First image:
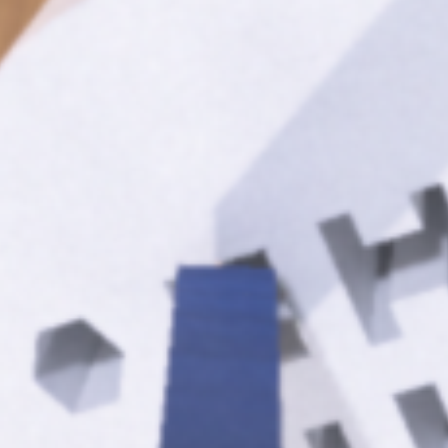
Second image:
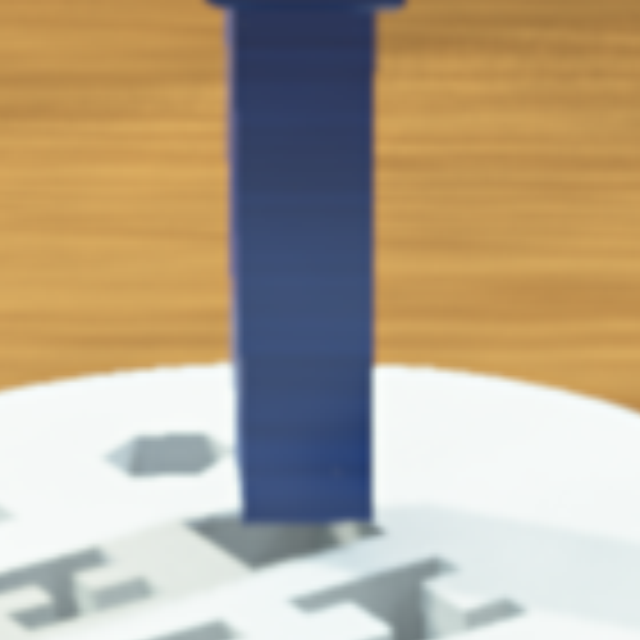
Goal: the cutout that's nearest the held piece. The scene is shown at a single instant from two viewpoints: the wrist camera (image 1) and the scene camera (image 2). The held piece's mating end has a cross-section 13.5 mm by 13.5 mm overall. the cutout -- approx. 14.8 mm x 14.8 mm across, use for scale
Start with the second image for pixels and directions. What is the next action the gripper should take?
Tilt the held piece's rear end 4° left and 8° to the far side, pivoting on its leading end. Roll it 26° counterclockwise, as seen from its rear end. Move the held piece 2 mm left and 1 mm to the near side. Then slide it straight in.
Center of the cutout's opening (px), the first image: (237, 317)
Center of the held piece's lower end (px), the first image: (224, 316)
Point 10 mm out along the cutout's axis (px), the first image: (225, 366)
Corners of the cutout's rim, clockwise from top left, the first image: (168, 283), (264, 253), (307, 352), (210, 381)
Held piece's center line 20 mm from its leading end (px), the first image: (221, 413)
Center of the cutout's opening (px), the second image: (283, 527)
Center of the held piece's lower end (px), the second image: (303, 490)
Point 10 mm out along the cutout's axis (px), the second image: (274, 440)
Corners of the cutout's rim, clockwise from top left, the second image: (186, 522), (310, 489), (380, 532), (255, 567)
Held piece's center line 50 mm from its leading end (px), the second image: (299, 59)
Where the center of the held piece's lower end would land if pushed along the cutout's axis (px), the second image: (306, 521)
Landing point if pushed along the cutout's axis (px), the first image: (229, 299)

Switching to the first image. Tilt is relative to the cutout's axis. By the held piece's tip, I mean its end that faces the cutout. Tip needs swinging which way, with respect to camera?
Toward the camera.

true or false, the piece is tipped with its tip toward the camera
false
